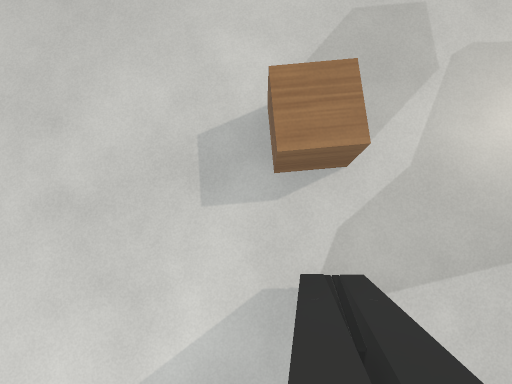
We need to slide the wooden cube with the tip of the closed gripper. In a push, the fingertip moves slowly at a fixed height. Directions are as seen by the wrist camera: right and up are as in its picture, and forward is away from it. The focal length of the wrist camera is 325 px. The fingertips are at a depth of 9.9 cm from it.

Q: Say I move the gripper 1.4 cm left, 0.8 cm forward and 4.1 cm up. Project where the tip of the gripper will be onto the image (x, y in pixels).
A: [281, 159]

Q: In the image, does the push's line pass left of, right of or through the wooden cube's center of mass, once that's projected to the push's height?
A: Left of it

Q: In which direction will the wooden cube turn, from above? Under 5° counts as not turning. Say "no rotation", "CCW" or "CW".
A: CW
